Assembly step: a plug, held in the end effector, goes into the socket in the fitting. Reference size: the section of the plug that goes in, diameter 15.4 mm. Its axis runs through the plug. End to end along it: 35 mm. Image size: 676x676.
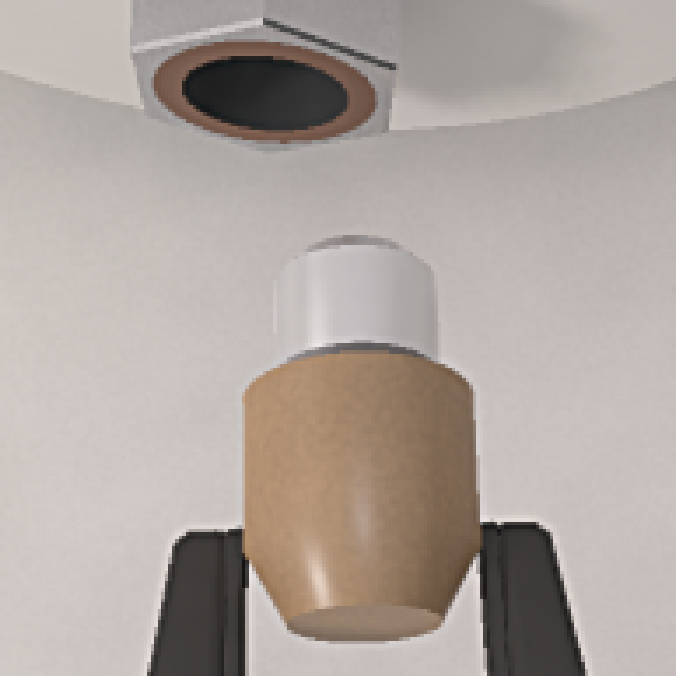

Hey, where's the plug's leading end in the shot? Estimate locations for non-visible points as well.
(354, 263)
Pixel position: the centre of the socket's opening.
(265, 95)
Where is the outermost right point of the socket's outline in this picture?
(349, 101)
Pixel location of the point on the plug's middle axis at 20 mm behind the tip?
(360, 462)
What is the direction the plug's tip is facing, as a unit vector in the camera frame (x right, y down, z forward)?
[-0.03, -0.97, 0.24]
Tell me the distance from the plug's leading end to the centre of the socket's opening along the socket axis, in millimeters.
15 mm
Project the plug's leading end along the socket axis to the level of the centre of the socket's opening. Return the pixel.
(361, 112)
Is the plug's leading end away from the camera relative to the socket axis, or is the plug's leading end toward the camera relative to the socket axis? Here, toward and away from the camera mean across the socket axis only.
Away
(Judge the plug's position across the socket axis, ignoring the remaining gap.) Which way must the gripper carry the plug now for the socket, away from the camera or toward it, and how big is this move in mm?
Toward the camera, 2 mm.
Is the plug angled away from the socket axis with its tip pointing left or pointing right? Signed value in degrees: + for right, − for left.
-3
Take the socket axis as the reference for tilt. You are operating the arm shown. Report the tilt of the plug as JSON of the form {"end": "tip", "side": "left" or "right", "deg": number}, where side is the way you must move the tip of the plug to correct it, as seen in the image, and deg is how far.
{"end": "tip", "side": "right", "deg": 3}
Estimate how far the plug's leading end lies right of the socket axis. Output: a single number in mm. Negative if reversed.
9
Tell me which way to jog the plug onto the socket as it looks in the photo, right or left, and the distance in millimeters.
Left, 9 millimeters
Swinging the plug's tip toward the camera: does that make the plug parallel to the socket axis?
Yes
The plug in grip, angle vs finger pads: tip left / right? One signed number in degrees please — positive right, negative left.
0
